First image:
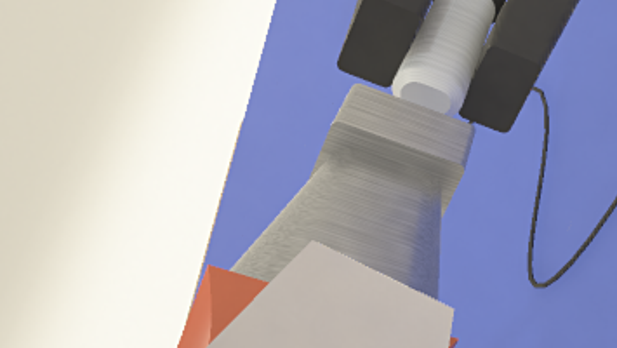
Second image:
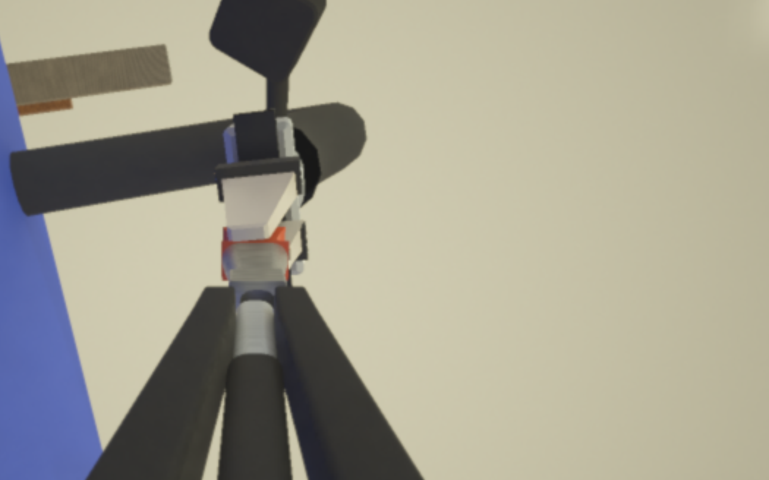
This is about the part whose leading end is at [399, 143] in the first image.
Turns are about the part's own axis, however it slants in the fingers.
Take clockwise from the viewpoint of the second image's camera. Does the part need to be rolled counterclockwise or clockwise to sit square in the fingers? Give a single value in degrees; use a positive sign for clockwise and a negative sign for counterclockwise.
-7
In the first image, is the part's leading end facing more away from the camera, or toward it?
away
